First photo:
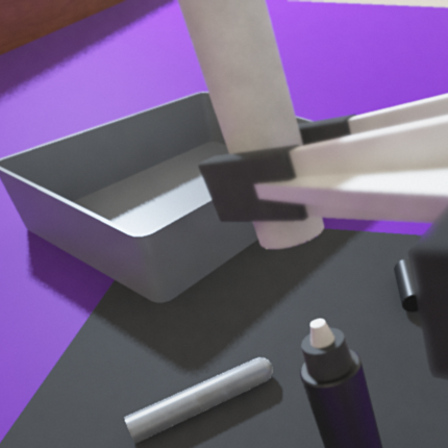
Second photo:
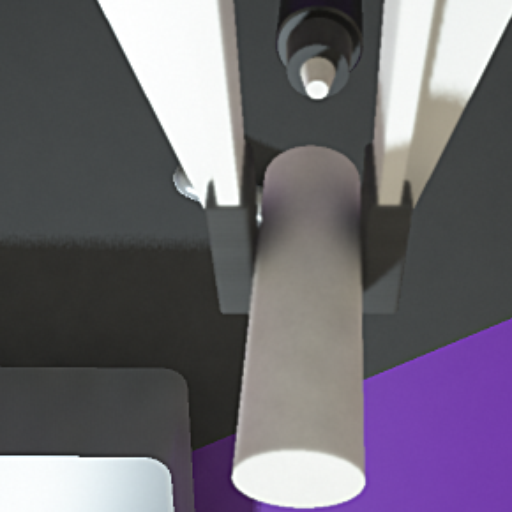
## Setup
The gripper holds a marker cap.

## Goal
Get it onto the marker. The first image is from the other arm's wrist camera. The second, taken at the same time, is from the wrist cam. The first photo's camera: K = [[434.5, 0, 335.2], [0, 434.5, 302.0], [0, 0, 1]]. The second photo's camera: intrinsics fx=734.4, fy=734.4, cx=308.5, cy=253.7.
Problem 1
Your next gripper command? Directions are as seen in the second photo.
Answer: It's lined up and straight, so guide it straight on.
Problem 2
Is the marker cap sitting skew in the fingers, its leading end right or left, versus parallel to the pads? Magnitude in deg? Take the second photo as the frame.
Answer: right, 2°
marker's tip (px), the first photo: (317, 323)
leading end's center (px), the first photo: (292, 235)
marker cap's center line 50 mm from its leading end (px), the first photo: (225, 10)
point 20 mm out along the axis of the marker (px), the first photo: (299, 261)
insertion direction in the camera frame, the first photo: [0.22, 0.85, 0.48]
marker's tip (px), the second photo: (317, 90)
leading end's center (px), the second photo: (312, 181)
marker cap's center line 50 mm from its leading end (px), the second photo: (300, 435)
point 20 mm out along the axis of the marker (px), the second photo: (314, 154)
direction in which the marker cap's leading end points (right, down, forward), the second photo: [0.03, -0.75, 0.66]
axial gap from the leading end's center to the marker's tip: 27.4 mm
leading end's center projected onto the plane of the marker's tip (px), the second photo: (316, 89)
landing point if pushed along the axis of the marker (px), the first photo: (317, 322)
